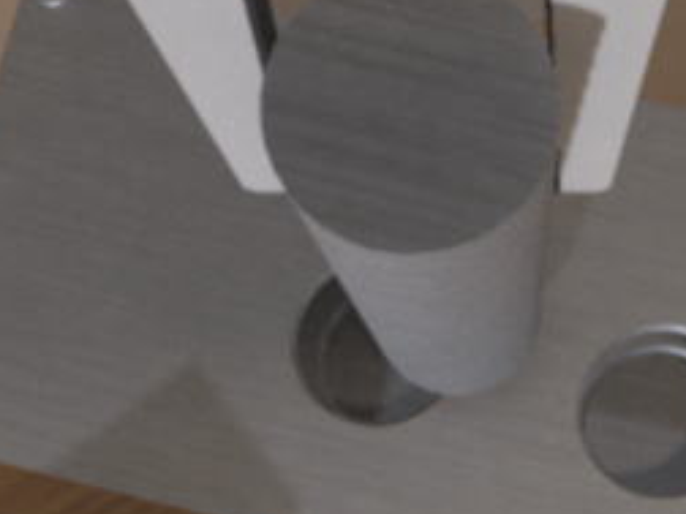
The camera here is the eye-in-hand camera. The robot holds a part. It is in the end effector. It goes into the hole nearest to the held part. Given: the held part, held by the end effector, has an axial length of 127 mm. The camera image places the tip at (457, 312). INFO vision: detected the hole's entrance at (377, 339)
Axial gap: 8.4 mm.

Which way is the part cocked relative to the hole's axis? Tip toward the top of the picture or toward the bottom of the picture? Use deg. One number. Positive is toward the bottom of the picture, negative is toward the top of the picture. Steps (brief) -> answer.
Tip at (457, 312)
50 mm back along its center line: (444, 257)
If it were straight, that would be at (423, 256)
The difference has a component of 0.5 px toward the bottom of the picture
At about 7.47 px/mm, that's 0.5 / 7.47 = 0.1 mm
Its rear end leans asin(0.1 / 50) = 0° that way
So: 0

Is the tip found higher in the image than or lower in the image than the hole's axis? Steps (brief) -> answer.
Tip at (457, 312), hole at (377, 339)
Gap along the axis ≈ 8.4 mm
Pushed straight in, it lands at (462, 319)
Its miss has a component of 20.3 px toward the top of the picture
Scale that way ≈ 6.03 px/mm
Offset = 20.3 / 6.03 = 3.4 mm
So: higher

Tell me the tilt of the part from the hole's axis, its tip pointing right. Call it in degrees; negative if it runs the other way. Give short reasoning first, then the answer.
Tip at (457, 312)
50 mm back along its center line: (444, 257)
If it were straight, that would be at (423, 256)
The difference has a component of 21.4 px right
At about 7.6 px/mm, that's 21.4 / 7.6 = 2.8 mm
Its rear end leans asin(2.8 / 50) = 3° that way, so its tip points left
So: -3

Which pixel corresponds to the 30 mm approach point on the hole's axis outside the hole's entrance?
(349, 313)
